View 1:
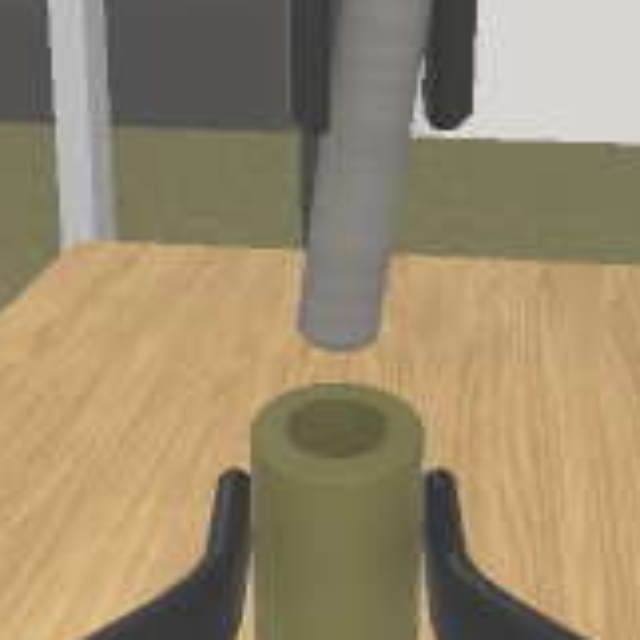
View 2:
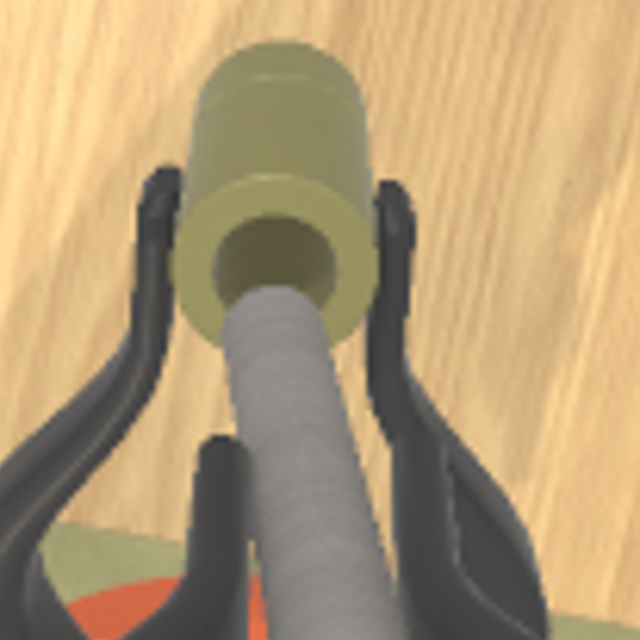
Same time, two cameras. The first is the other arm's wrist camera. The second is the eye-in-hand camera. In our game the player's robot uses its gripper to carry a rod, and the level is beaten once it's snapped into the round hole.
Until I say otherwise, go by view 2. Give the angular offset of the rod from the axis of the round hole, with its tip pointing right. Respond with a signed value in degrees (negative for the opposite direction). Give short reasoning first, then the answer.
Tip at (271, 327)
30 mm back along its center line: (311, 512)
If it were straight, that would be at (263, 513)
The difference has a component of 47.2 px right
At about 12.36 px/mm, that's 47.2 / 12.36 = 3.8 mm
Its tail end leans asin(3.8 / 30) = 7° that way, so its tip points left
Final answer: -7
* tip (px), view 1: (336, 335)
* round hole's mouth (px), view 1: (337, 426)
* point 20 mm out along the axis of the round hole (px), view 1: (337, 280)
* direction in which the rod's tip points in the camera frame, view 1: [-0.13, 0.95, 0.30]
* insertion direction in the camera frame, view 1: [-0.01, 0.95, 0.31]
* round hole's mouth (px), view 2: (274, 272)
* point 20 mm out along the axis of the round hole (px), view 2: (270, 374)
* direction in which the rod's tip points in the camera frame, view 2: [-0.14, -0.25, 0.96]
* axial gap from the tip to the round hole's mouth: 12.4 mm
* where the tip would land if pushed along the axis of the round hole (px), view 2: (274, 267)
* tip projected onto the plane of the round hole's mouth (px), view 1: (336, 424)
